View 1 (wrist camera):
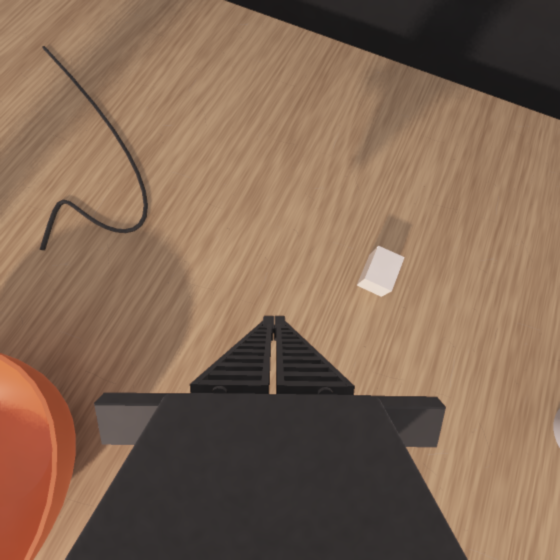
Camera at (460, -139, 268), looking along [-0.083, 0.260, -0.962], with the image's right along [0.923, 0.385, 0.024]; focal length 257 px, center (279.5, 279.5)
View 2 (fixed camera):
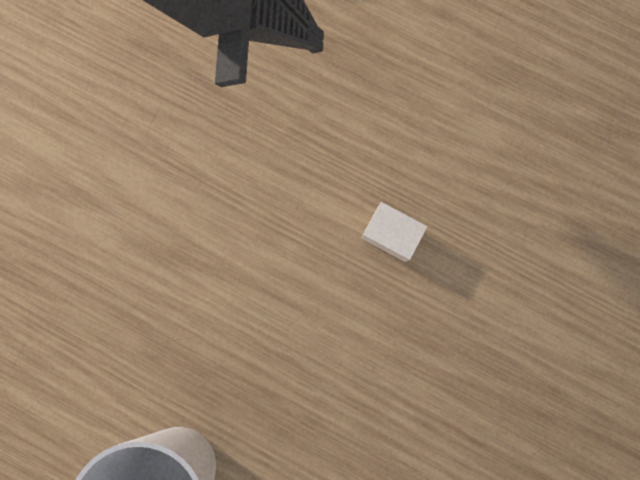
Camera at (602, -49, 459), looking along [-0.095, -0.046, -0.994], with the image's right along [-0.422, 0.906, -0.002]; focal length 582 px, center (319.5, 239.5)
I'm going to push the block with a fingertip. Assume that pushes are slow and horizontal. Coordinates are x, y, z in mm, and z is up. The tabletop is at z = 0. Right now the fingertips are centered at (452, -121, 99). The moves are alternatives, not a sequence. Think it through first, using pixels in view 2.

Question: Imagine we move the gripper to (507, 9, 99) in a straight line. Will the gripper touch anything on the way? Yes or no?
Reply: Path of the gripper's tip: (318, 42) to (468, 201)
Height above the table: 99 mm to 99 mm
Nothing is in the way.
Answer: No

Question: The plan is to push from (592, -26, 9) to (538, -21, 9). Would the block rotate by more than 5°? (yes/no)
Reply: Center of mass: (393, 232)
Path: (354, 301) to (388, 241)
The line of the push goes through the center of mass.
That leaves almost no lever to turn it.
Answer: no
